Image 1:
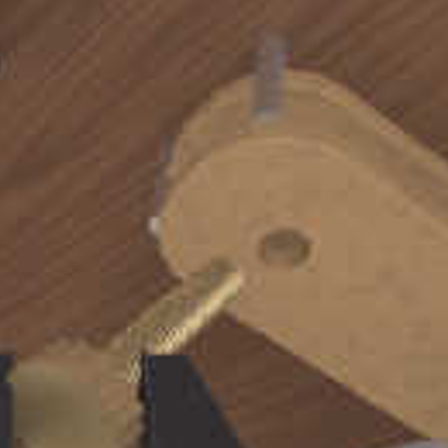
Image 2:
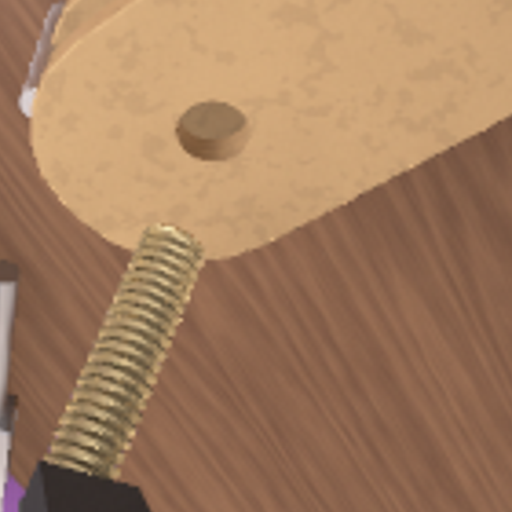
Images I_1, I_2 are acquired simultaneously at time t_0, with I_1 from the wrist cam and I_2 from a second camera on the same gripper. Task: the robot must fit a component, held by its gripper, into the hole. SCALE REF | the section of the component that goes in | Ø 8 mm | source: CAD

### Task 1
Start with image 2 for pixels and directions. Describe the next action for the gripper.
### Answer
Swing the component's rear end 18.8° right and 20.2° towards the camera, pivoting on its tip. Move the component 4.4 mm right and 8.9 mm towards the camera. Then slide it straight in.
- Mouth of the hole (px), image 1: (283, 249)
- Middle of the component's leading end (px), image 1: (225, 276)
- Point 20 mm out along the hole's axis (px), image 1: (281, 328)
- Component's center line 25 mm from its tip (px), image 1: (152, 340)
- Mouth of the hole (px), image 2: (213, 132)
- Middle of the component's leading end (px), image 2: (175, 241)
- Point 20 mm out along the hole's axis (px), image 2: (215, 240)
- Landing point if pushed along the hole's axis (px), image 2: (177, 188)
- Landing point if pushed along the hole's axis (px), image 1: (228, 237)
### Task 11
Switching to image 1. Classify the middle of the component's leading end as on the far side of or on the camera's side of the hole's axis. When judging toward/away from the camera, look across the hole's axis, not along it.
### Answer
Camera's side
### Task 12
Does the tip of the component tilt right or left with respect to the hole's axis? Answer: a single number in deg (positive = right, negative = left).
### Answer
22.7
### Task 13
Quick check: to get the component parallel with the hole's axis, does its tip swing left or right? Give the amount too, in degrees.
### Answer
22.7° left
